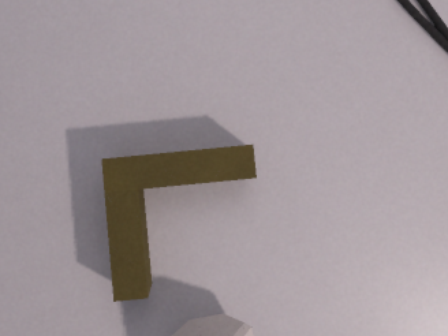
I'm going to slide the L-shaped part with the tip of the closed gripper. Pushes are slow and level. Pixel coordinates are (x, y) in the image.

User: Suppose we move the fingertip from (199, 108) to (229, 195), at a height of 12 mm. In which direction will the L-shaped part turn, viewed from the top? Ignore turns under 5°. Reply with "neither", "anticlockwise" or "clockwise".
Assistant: clockwise

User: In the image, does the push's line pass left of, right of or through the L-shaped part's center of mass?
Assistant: Right of it

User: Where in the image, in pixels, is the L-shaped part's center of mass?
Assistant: (158, 197)

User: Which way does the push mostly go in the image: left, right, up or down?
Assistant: down
